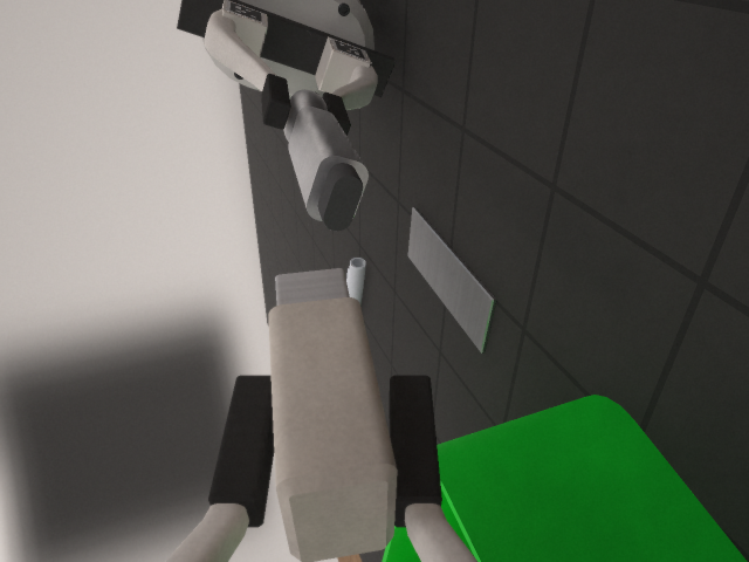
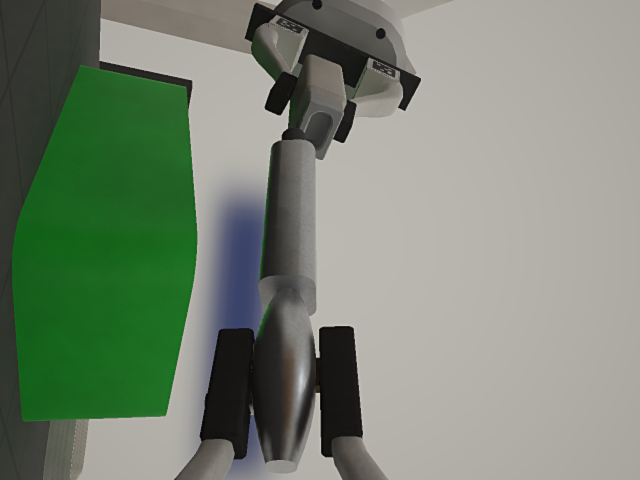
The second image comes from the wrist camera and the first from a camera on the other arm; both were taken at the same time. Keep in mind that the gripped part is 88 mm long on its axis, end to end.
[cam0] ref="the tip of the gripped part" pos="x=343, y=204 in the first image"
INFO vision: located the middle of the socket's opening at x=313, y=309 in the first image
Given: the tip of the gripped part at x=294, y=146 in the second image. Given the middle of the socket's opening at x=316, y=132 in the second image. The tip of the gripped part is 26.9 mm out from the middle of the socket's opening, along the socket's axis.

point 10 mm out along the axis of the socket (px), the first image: x=309, y=276
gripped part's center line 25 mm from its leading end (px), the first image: x=326, y=166
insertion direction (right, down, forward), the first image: [0.17, 0.65, -0.74]
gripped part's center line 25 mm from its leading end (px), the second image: x=292, y=208
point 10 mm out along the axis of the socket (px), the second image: x=317, y=145
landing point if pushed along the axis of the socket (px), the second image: x=296, y=108
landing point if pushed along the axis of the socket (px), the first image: x=361, y=281
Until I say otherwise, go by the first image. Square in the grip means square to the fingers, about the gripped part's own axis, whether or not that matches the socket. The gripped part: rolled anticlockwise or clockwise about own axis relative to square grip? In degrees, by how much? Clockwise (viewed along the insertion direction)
0.0°
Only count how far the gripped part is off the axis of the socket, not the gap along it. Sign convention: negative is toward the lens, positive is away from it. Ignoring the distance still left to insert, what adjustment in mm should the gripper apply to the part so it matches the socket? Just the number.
4.8
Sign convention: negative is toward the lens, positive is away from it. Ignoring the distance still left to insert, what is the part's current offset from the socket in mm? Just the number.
-4.8
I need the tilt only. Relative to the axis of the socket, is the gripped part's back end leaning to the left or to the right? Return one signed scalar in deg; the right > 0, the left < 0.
-4.0
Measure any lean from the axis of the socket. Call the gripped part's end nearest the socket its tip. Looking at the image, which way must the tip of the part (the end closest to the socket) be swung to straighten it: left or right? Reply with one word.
left
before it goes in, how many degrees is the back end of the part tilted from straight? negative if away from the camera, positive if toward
-9.2°
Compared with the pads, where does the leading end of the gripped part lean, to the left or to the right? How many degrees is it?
0.5° left
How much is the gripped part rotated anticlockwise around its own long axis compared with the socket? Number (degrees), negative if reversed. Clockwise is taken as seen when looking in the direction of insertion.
22.4
